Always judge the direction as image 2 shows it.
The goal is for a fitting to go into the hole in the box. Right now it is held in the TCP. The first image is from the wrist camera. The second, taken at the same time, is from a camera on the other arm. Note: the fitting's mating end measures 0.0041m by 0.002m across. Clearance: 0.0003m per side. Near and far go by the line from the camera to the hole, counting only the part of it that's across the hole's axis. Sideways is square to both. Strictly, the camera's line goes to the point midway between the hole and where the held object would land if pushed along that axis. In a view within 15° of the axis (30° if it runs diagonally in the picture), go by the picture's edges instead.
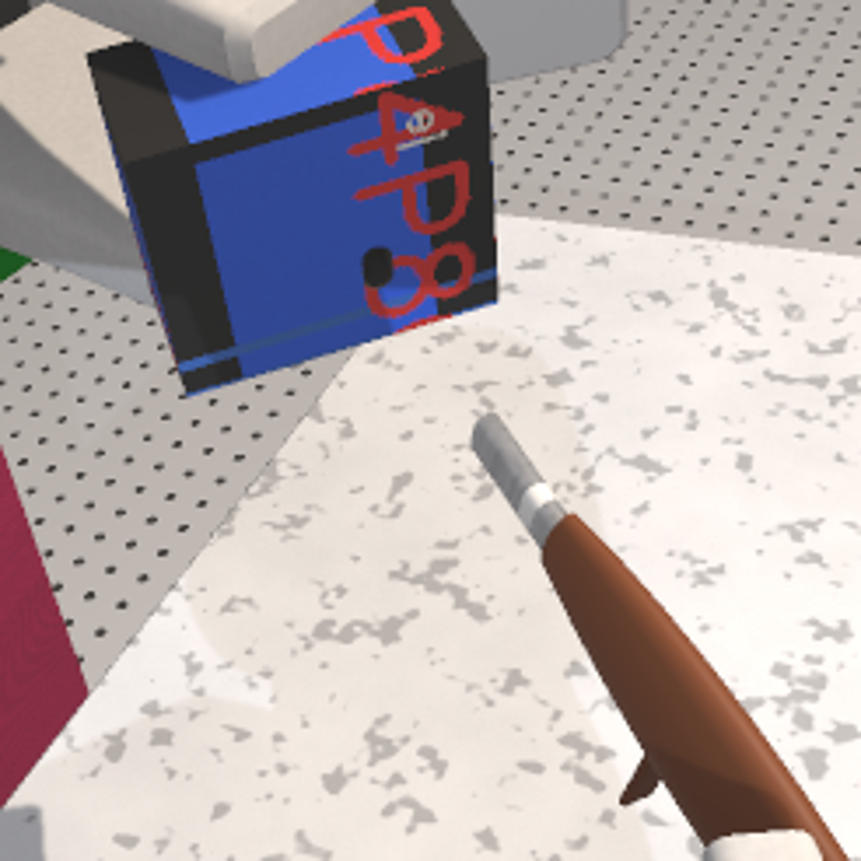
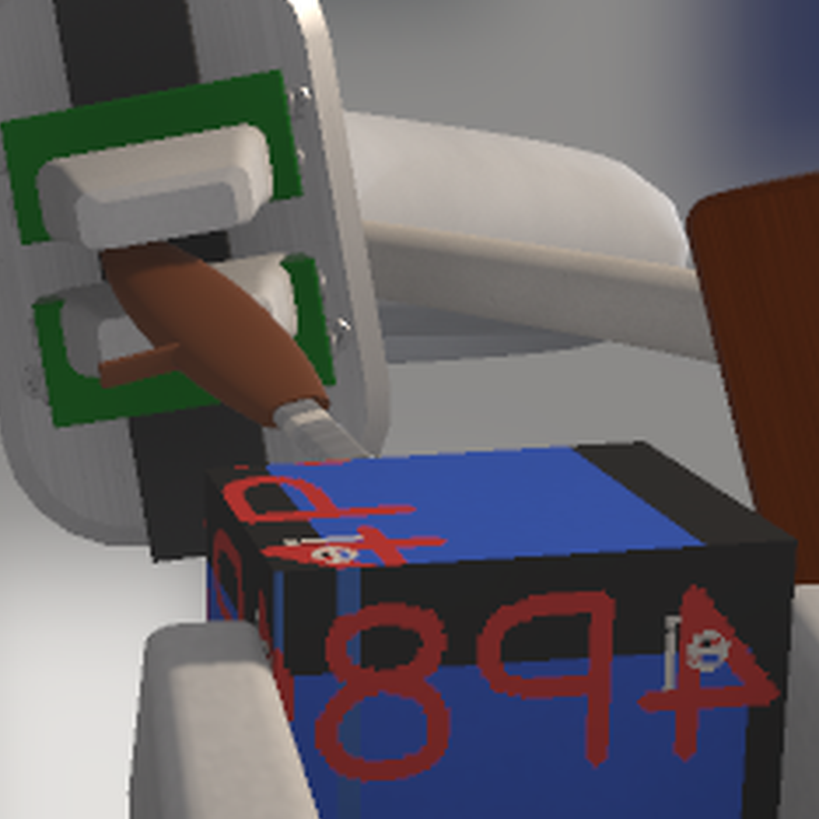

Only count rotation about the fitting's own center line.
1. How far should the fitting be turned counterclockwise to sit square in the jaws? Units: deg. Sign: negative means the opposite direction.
-4
